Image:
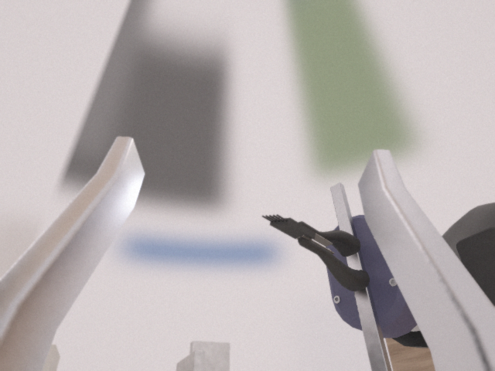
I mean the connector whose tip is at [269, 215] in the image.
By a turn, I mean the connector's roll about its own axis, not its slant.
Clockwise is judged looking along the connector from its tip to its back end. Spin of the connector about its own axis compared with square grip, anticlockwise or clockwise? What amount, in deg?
22° clockwise

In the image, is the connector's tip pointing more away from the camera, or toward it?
toward
